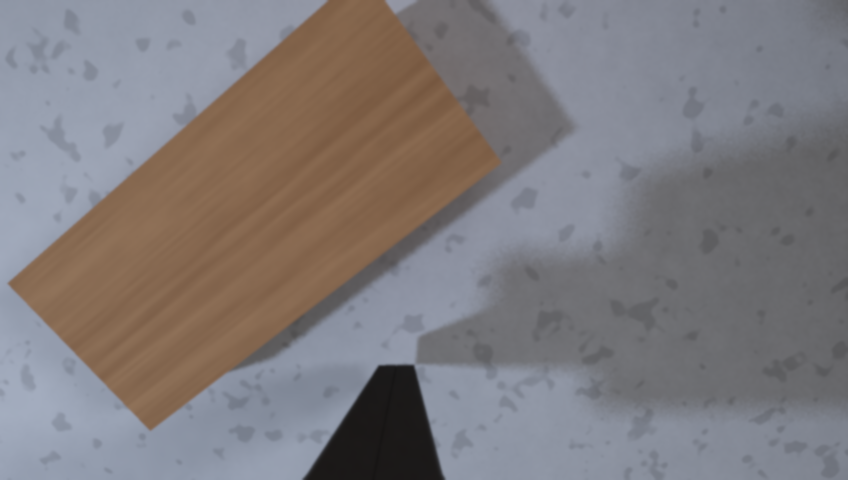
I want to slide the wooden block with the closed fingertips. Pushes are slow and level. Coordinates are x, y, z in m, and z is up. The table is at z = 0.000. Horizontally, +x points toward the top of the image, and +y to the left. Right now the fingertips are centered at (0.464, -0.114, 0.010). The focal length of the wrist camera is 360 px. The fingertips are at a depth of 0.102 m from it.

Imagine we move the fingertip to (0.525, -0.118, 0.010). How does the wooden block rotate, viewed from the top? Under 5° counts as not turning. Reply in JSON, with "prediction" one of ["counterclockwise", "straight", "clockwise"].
{"prediction": "counterclockwise"}

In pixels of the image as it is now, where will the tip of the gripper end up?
(408, 152)

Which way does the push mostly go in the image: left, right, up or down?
up

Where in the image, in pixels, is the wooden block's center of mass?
(269, 219)
